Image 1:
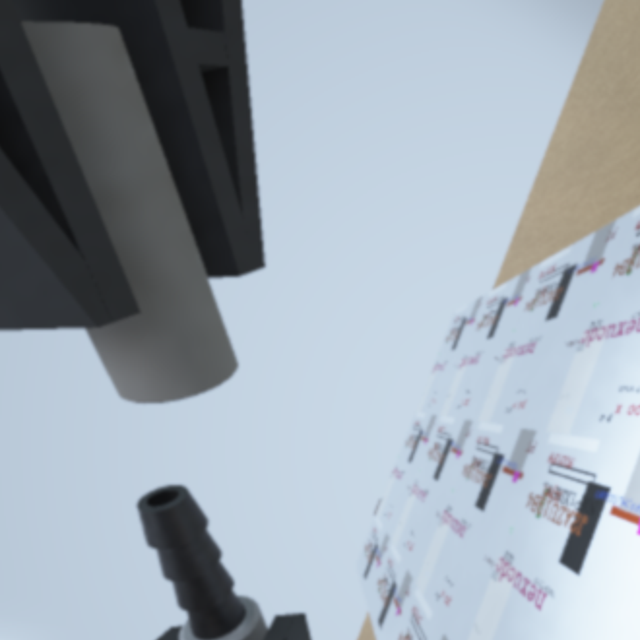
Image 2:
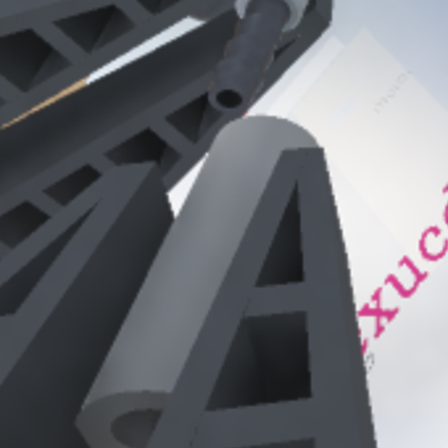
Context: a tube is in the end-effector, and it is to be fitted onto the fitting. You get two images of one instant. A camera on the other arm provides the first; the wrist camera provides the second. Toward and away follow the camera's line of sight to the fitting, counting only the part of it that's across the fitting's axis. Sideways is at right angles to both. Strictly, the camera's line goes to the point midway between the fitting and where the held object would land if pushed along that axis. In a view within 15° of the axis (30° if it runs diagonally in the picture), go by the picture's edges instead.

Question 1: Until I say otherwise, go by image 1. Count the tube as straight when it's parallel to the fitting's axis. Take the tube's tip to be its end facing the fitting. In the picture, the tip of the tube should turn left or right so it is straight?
left
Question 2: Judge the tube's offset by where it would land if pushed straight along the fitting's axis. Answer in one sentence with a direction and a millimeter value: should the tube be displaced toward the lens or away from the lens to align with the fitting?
It should be displaced 5.3 mm toward the lens.
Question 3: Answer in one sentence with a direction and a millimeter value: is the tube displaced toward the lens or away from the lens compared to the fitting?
It is displaced 5.3 mm away from the lens.
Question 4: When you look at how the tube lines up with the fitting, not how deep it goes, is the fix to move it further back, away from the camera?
No
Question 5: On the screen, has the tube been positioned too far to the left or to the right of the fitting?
It has been positioned too far to the right.
